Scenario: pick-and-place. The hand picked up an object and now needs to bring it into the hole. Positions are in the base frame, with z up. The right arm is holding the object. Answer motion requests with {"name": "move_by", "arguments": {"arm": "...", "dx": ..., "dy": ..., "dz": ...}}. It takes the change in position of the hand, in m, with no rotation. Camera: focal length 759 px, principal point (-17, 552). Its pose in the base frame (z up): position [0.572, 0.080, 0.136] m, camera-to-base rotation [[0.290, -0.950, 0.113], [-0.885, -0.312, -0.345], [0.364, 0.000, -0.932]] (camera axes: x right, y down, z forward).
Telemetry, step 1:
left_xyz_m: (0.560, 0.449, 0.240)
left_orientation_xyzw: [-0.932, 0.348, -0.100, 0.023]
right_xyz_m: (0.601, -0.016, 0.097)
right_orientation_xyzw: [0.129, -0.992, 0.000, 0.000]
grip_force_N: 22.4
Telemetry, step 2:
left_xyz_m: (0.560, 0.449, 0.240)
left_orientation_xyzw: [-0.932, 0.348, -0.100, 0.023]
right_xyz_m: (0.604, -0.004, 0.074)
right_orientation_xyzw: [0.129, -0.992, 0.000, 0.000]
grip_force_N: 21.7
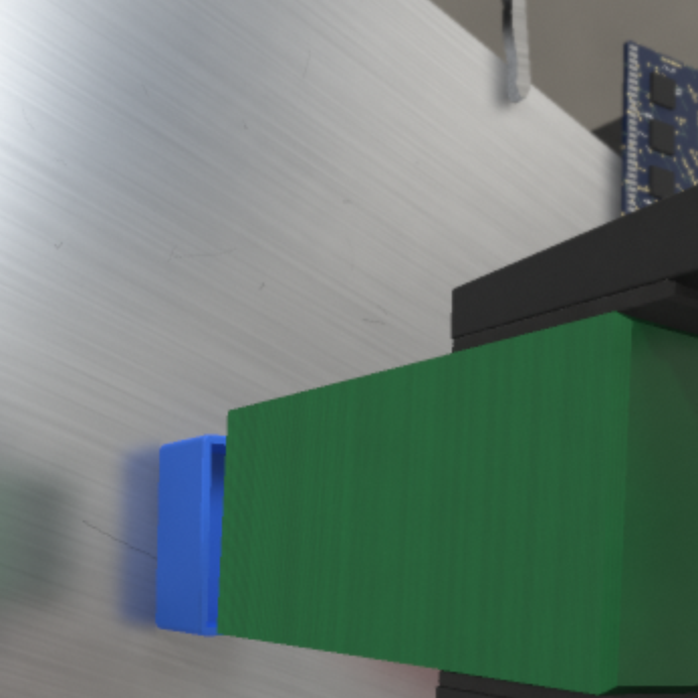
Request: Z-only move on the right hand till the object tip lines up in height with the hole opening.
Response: {"name": "move_by", "arguments": {"arm": "right", "dx": 0.000, "dy": 0.000, "dz": -0.026}}
